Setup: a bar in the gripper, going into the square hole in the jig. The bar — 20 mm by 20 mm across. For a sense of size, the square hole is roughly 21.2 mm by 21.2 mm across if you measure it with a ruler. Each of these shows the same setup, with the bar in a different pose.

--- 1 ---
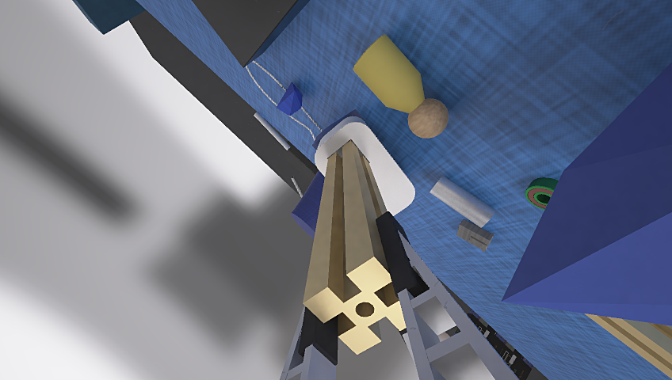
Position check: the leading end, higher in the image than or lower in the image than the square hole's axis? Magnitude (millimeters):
0.0 mm
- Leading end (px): (348, 160)
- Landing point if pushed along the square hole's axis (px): (348, 160)

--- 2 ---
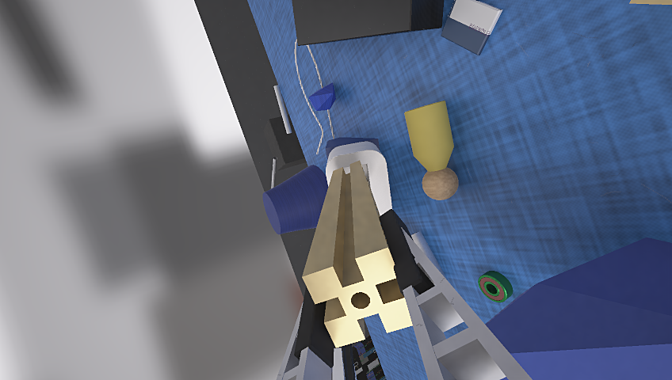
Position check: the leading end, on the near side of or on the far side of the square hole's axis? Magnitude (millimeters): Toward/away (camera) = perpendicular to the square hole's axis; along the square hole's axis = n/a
Near side, 4.0 mm
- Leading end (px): (351, 178)
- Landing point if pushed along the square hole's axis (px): (351, 175)

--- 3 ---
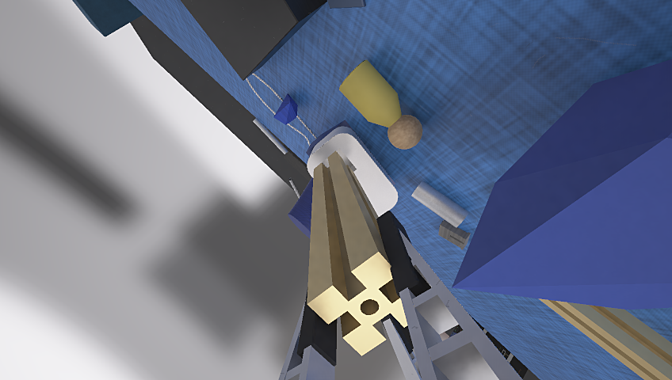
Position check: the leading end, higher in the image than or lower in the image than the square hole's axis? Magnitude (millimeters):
Higher, 3.0 mm
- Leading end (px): (333, 170)
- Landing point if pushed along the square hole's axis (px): (334, 163)

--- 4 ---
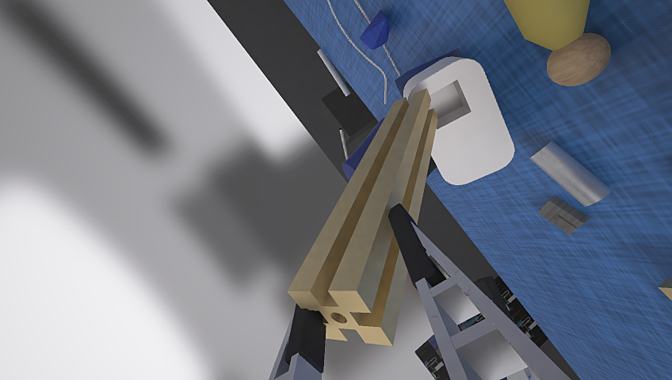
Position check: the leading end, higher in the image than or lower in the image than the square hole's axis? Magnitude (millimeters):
Lower, 2.8 mm
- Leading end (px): (415, 110)
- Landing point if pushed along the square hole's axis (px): (415, 109)

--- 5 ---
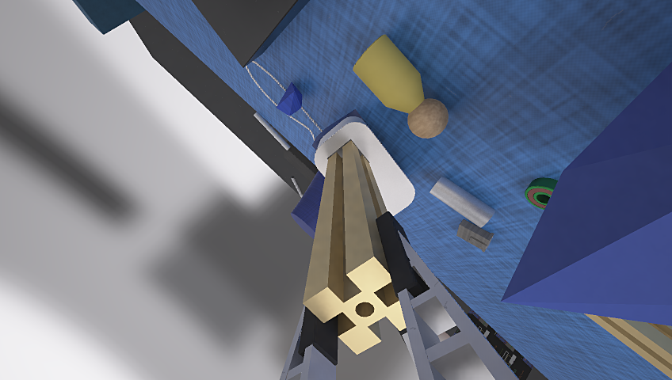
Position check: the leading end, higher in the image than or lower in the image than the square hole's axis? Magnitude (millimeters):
0.0 mm
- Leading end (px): (348, 160)
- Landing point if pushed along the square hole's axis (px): (348, 160)

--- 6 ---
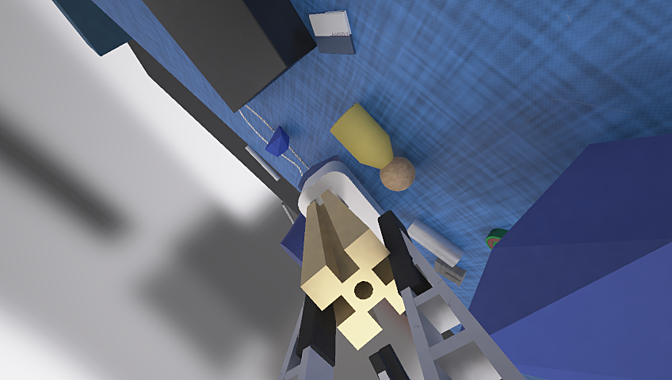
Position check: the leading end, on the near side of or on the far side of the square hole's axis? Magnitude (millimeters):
Near side, 0.7 mm
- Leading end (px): (326, 208)
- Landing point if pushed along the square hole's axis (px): (326, 204)

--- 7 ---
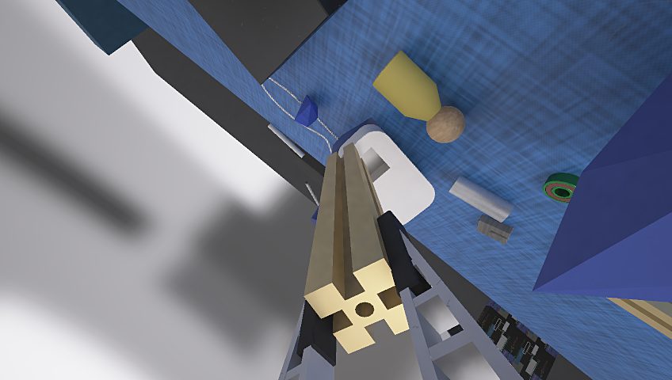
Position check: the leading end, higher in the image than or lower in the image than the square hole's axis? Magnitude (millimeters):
Higher, 6.7 mm
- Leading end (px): (347, 161)
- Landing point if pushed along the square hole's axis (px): (346, 158)

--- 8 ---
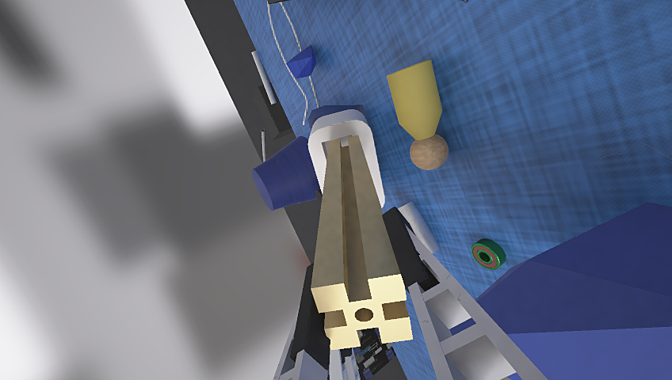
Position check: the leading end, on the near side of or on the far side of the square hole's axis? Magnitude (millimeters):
Near side, 1.0 mm
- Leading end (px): (346, 152)
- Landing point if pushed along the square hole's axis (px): (346, 151)
